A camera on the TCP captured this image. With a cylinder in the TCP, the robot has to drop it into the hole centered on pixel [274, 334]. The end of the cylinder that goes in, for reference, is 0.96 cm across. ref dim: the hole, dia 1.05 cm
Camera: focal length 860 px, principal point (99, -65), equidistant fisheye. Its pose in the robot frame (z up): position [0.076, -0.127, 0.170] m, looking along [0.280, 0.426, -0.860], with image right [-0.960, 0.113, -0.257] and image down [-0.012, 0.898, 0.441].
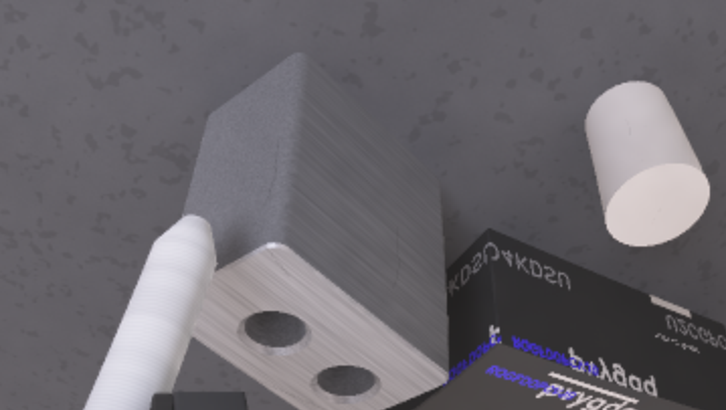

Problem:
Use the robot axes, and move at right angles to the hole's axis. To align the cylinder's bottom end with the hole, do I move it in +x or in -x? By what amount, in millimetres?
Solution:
-x, 11.9 mm

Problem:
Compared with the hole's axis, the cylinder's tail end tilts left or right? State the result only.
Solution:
Left

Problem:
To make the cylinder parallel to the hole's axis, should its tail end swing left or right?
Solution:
Right

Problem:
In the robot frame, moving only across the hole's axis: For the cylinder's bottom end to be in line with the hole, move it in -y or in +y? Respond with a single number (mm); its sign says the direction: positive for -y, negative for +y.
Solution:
-27.0

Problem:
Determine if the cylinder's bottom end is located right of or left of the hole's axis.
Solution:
Left

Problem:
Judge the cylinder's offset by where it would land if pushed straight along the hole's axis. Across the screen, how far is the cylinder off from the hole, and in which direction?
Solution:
15.3 mm to the left

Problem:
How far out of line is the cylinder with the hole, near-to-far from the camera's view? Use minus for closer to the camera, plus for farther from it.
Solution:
-25.2 mm

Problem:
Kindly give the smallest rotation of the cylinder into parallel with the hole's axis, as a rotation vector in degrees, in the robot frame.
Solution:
[8, -7, 0]

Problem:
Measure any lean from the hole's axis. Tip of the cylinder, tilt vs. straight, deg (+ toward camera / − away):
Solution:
9°

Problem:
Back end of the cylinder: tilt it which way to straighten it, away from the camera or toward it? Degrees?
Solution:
Toward the camera, 9°

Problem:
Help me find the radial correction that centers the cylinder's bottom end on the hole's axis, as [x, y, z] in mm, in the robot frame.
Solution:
[-11.9, 27.0, 0.0]
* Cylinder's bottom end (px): (196, 224)
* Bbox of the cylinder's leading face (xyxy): [181, 215, 210, 234]
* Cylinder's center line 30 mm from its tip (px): (128, 400)
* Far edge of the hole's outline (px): (269, 351)
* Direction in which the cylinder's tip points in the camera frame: [0.35, -0.55, 0.76]
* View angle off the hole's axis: 53°
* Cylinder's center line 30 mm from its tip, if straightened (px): (152, 390)
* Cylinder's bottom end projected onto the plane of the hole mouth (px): (197, 218)
